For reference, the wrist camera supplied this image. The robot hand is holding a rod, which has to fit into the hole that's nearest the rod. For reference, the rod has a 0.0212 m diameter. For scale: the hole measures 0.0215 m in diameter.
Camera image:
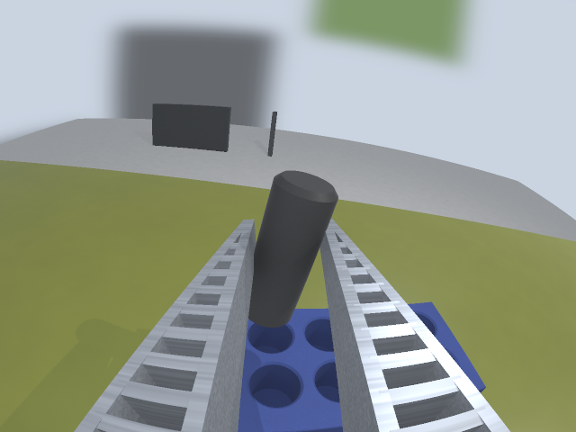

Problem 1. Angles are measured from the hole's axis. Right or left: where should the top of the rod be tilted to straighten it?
left
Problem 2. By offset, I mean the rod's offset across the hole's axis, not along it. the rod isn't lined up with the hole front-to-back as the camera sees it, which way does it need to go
back, away from the camera
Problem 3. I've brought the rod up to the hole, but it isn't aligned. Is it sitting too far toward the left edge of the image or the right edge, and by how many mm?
The left edge, 3.2 mm
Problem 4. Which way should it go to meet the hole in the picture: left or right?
Right
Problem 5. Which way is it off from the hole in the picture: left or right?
Left
